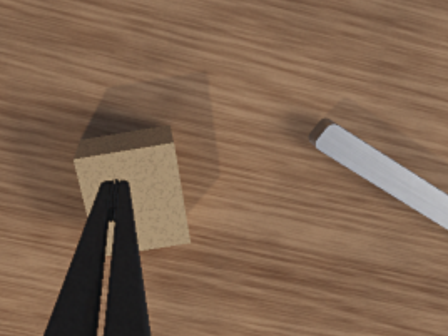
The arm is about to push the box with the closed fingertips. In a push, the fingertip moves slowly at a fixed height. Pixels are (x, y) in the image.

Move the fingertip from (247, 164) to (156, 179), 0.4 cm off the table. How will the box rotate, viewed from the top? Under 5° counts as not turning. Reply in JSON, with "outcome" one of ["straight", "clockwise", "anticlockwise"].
{"outcome": "straight"}
